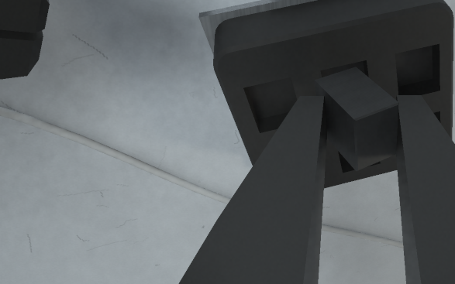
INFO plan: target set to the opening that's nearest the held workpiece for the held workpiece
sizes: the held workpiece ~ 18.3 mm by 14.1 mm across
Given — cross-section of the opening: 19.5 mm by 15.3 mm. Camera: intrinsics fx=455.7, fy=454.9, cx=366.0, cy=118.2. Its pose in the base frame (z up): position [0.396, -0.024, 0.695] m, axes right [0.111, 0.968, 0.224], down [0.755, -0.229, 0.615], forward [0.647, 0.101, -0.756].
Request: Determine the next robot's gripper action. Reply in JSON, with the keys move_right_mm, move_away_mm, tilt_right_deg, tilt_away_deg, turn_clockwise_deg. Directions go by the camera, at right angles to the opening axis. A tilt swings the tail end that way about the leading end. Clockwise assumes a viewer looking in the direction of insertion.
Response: {"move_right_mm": 4.3, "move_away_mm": 5.4, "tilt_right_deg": -19, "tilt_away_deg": -1, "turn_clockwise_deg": -7}
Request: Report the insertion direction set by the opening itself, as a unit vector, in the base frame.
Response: [0.00, 0.00, -1.00]
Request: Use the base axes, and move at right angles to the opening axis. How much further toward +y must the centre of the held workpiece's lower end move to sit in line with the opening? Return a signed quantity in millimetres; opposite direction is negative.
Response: 5
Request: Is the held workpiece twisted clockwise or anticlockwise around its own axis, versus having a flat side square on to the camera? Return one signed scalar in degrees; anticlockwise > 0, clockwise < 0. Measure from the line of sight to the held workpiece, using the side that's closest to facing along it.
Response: -33
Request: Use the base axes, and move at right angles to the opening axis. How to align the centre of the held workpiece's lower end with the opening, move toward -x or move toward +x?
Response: +x
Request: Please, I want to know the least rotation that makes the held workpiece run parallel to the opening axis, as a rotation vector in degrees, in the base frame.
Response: [19, 1, 0]
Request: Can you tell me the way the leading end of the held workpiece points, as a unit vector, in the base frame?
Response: [0.02, -0.32, -0.95]
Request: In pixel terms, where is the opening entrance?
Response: (347, 89)
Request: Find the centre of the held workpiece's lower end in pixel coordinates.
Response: (336, 98)
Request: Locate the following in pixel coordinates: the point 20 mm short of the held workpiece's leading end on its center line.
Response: (370, 131)
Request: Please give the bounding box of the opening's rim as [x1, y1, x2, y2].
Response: [320, 60, 372, 116]
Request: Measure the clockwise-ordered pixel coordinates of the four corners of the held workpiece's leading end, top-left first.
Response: (315, 80), (353, 67), (355, 113), (320, 127)
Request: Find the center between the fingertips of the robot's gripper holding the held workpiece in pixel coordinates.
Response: (360, 113)
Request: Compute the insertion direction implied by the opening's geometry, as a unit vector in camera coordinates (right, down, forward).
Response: [-0.22, -0.61, 0.76]
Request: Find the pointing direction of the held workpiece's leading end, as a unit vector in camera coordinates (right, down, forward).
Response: [-0.52, -0.50, 0.69]
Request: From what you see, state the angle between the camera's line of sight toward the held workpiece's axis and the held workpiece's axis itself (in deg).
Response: 42 deg
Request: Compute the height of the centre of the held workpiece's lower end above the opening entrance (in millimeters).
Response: 10 mm
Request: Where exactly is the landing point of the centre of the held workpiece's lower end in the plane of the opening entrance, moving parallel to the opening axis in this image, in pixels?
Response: (331, 80)
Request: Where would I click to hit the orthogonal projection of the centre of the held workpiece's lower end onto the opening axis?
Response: (353, 106)
